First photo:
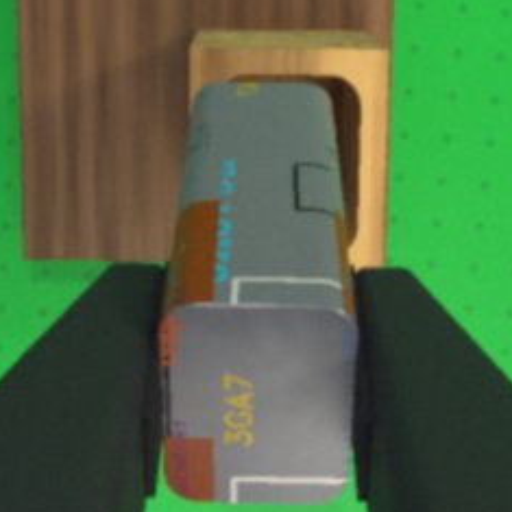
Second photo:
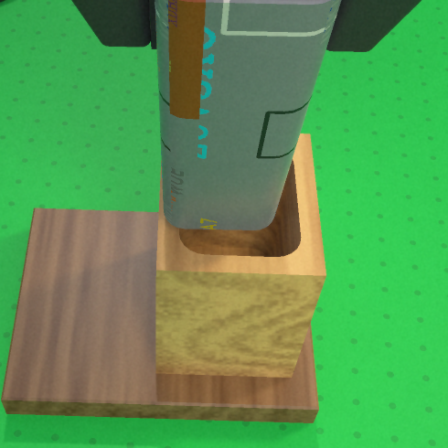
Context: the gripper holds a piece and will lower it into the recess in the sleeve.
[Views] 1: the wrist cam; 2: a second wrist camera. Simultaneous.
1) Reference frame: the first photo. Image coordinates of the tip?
[261, 164]
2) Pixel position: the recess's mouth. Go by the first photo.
[287, 167]
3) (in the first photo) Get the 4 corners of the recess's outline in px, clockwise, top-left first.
[214, 73], [362, 75], [357, 258], [214, 256]
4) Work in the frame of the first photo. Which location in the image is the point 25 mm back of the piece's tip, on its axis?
[260, 245]
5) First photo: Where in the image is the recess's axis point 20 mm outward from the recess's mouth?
[292, 192]
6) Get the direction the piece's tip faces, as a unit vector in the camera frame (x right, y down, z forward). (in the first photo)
[0.02, -0.45, 0.89]
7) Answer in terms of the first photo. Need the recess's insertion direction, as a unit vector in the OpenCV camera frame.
[-0.01, -0.17, 0.99]
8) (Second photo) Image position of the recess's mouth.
[238, 197]
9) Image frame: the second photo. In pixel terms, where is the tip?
[219, 163]
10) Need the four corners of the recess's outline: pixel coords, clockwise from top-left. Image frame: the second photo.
[181, 142], [292, 146], [303, 258], [178, 253]
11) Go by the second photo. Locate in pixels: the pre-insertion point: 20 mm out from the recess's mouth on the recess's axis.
[249, 120]
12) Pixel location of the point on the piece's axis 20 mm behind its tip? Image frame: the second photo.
[226, 104]
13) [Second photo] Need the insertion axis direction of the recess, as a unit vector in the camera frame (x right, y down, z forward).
[-0.03, 0.52, 0.85]
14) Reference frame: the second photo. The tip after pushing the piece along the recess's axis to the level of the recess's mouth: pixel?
[216, 189]
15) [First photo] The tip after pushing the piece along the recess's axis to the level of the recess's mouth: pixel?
[260, 155]
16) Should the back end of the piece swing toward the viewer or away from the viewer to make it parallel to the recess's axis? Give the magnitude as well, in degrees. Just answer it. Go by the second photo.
16.9° away
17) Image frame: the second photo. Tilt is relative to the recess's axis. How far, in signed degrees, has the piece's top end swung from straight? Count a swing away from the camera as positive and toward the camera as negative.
-16.9°
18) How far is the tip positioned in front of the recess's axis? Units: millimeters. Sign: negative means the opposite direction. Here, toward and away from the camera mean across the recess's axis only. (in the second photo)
-1
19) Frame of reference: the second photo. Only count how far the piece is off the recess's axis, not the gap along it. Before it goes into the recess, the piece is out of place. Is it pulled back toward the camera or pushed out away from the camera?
Pushed out
